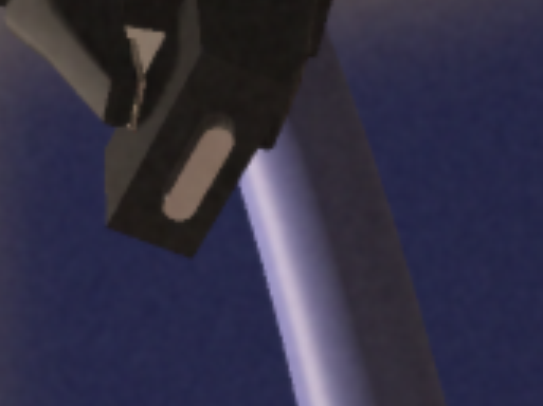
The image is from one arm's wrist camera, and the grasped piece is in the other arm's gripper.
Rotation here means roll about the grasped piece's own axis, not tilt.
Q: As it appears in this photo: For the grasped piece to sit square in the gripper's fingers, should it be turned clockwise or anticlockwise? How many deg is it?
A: 12° anticlockwise
